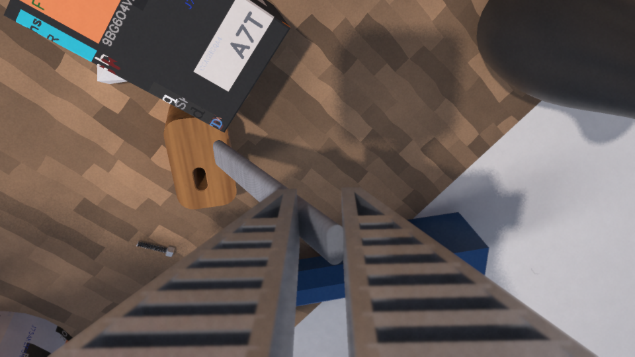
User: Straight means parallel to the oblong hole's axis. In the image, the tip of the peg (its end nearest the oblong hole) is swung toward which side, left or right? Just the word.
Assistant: left
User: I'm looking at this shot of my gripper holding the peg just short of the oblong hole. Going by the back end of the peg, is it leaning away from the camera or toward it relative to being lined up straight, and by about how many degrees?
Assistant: Toward the camera, 9°
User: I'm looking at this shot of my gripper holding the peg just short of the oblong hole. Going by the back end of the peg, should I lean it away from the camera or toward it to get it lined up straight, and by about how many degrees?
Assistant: Away from the camera, 9°
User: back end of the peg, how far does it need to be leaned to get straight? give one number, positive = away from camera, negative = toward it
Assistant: +9°
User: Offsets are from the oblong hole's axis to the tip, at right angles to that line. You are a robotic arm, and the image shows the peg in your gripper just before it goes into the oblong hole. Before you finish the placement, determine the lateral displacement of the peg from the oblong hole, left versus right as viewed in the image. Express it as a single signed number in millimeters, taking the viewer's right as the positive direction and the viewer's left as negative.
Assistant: +7.3 mm
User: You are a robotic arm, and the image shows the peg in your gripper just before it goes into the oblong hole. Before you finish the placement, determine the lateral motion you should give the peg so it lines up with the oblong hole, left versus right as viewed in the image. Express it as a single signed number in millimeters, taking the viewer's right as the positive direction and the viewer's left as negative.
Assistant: -7.3 mm
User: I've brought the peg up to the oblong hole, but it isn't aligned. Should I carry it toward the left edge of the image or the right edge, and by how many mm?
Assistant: The left edge, 7.3 mm
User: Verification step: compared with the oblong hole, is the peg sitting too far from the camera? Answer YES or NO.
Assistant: NO
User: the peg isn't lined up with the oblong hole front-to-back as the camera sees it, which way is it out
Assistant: forward, toward the camera
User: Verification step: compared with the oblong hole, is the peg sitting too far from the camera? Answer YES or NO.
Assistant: NO
